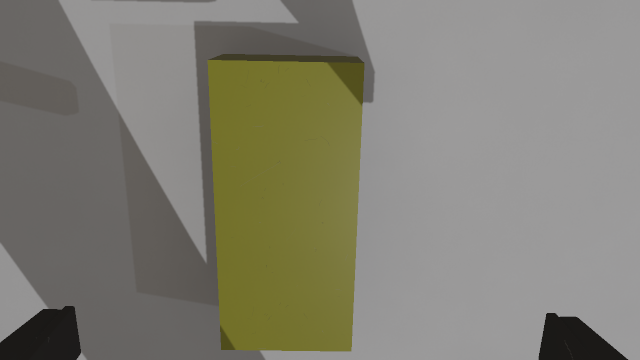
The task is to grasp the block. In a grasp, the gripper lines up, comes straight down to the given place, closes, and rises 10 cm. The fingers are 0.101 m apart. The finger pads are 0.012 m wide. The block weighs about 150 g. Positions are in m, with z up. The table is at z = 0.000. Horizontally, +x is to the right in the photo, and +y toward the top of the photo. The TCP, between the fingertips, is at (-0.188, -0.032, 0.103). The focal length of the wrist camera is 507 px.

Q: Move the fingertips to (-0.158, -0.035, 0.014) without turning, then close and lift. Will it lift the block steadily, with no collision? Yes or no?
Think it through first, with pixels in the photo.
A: Open fingertips: (262, 199) and (522, 204)
Their height above the table: 0.014 m
Way in: a finger hits the block at (253, 228).
Answer: No
